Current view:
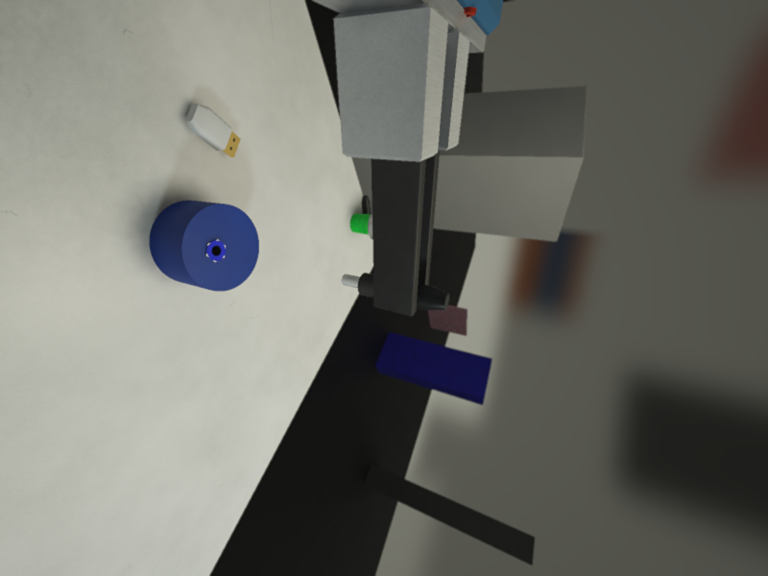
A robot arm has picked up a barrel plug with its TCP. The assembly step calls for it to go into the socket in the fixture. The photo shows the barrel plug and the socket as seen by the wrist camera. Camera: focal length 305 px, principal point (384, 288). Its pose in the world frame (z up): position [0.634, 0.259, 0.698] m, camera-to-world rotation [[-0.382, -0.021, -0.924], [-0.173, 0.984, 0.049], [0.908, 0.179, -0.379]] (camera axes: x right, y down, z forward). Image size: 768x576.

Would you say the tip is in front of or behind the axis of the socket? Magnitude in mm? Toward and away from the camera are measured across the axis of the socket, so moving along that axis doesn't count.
Behind, 1 mm

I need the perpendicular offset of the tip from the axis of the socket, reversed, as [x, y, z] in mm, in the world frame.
[1.3, -2.1, 0.0]

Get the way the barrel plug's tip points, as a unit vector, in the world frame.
[-0.03, -0.02, -1.00]

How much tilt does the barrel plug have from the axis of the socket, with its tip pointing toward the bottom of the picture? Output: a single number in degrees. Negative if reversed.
-1.2

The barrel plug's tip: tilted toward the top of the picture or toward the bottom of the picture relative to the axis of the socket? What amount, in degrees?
Up, 1.2 degrees

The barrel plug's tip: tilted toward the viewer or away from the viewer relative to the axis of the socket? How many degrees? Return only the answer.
Away, 1.9 degrees

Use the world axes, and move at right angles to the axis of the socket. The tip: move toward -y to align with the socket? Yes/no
Yes

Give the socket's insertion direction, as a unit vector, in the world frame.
[0.00, 0.00, -1.00]

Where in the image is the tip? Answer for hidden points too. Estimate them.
(343, 279)

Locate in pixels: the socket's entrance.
(216, 250)

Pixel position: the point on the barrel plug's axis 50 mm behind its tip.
(445, 301)

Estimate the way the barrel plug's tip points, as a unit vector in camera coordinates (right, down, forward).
[-0.89, -0.20, 0.41]

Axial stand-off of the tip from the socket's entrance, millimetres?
85 mm

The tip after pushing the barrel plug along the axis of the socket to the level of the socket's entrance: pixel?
(217, 254)

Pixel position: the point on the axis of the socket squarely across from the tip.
(342, 274)
